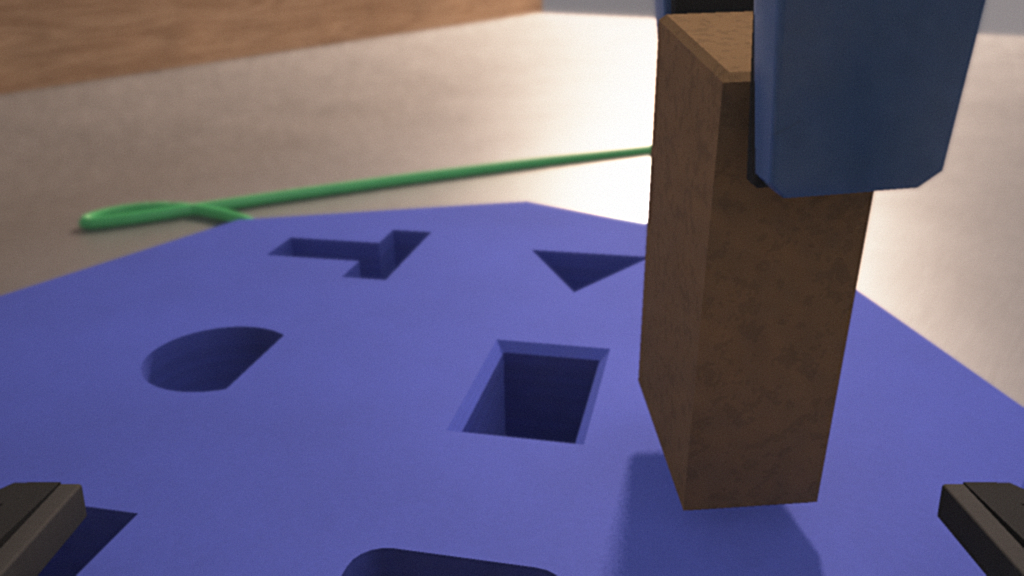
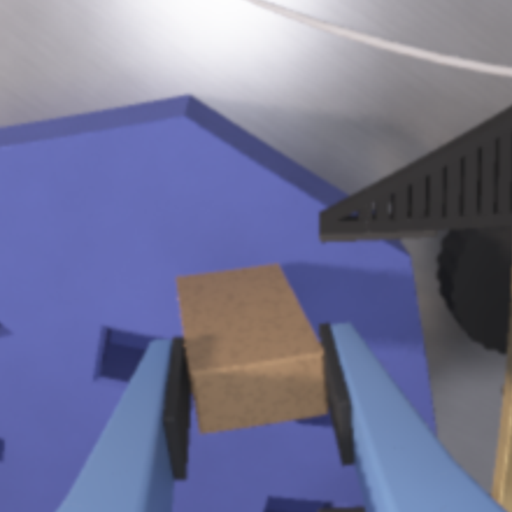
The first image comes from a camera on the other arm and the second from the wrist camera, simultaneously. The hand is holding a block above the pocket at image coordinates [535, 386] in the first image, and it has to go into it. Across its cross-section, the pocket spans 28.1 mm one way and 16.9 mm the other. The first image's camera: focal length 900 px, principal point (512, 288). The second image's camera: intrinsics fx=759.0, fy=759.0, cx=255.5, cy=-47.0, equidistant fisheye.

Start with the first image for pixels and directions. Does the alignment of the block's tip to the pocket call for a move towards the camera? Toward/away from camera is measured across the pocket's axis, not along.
no
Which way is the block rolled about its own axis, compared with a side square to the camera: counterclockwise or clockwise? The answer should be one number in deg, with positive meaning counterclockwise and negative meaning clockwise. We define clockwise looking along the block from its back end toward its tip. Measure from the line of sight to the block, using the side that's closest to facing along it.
19
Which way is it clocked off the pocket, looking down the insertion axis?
Counterclockwise
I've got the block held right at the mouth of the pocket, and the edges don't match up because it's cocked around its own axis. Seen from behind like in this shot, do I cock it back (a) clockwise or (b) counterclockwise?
a
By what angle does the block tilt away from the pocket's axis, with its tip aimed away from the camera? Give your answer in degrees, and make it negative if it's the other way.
6
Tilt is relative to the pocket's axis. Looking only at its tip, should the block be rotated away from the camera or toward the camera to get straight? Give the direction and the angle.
Toward the camera, 6°
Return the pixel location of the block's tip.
(718, 439)
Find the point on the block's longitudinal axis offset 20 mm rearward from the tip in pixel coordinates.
(732, 309)
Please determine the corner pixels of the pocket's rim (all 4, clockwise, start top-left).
(503, 344), (599, 352), (574, 437), (459, 425)
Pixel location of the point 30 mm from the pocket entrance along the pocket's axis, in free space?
(534, 203)
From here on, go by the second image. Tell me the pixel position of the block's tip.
(229, 296)
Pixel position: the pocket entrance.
(151, 365)
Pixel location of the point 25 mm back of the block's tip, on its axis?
(242, 337)
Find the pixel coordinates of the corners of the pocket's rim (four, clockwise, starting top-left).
(106, 330), (205, 349), (195, 397), (98, 379)
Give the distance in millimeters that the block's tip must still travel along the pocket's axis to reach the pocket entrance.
4 mm
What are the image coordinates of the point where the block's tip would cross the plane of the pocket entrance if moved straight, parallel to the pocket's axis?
(229, 290)
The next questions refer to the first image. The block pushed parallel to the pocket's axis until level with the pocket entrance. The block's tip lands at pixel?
(716, 464)
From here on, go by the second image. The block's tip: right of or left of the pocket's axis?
right
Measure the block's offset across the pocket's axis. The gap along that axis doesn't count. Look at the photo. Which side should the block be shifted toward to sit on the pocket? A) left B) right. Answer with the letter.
A
